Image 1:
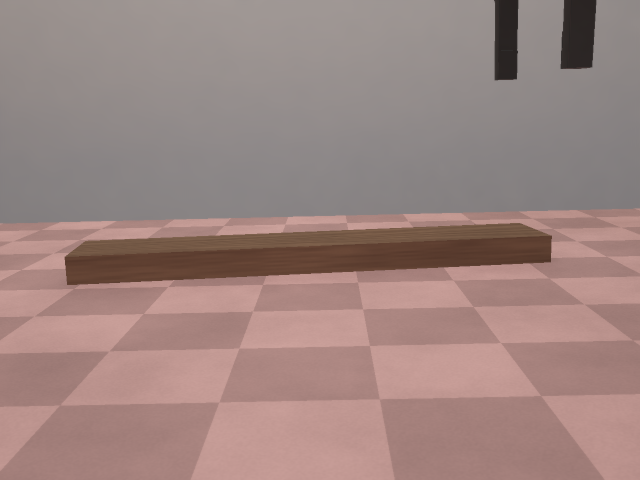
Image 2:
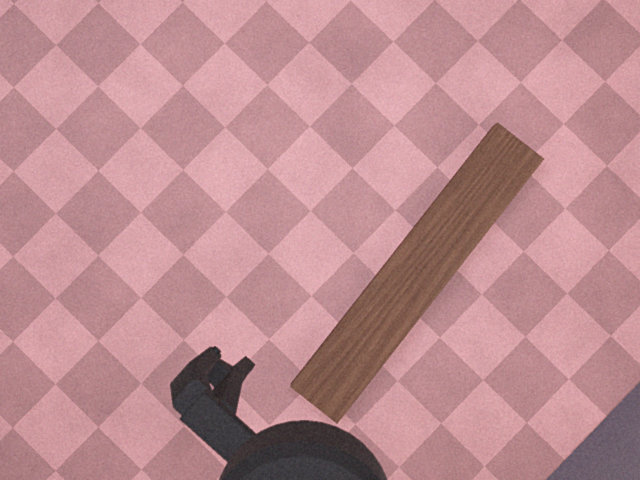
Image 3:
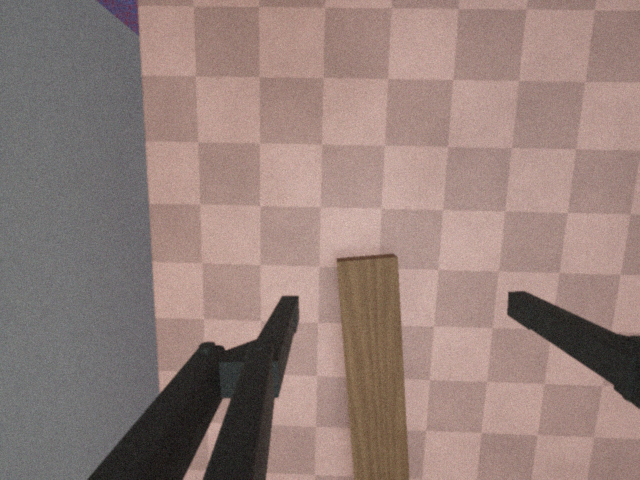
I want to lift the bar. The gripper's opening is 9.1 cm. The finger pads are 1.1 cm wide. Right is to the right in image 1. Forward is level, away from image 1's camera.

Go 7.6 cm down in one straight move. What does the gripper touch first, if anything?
Nothing
